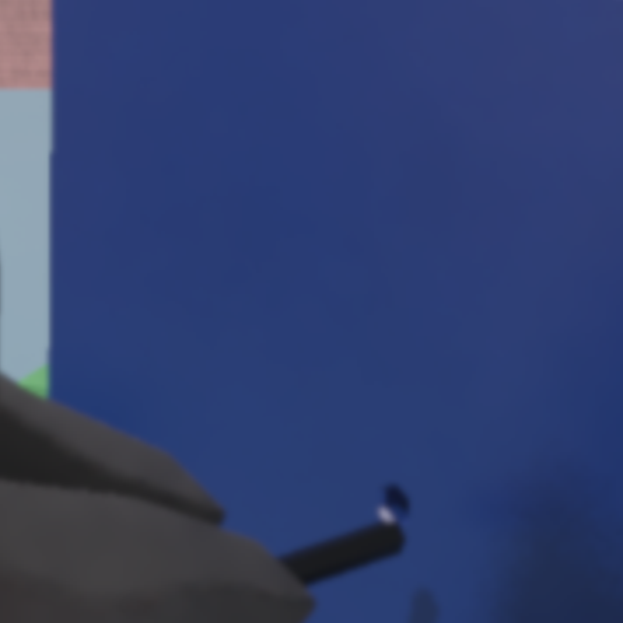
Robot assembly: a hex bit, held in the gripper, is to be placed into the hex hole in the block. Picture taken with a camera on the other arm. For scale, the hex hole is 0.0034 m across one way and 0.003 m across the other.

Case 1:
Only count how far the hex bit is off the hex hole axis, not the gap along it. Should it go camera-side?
No.

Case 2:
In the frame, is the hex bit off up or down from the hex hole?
down

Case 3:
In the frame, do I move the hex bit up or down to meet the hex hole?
up

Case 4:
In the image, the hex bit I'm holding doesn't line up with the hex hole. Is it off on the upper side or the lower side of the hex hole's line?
lower
